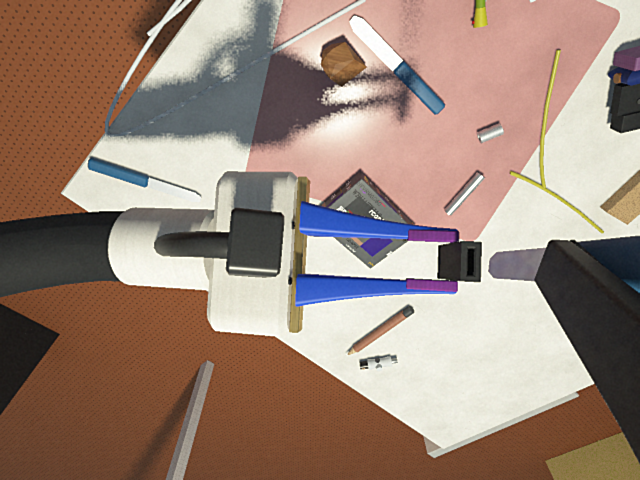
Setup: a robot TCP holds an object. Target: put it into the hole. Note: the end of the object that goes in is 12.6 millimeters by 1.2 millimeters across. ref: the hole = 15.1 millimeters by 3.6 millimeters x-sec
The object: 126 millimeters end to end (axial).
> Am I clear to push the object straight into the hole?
Not yet. Twist the object 5° counterclockwise, as seen from its back end. Move the object 2.1 mm up in the image and 1.2 mm away from the camera. Then push it straight in.
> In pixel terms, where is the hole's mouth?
[471, 261]
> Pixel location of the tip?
[489, 265]
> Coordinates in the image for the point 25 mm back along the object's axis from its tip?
[513, 265]
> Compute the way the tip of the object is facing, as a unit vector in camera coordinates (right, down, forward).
[0.03, 0.07, 1.00]
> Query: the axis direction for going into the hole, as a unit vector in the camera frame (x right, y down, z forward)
[0.01, 0.07, 1.00]
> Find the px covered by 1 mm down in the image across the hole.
1.8
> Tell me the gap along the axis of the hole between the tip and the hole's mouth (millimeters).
25.6
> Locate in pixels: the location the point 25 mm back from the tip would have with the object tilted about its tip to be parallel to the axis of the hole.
[514, 265]
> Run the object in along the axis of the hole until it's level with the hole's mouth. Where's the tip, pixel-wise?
[469, 265]
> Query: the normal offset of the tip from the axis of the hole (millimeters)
2.5
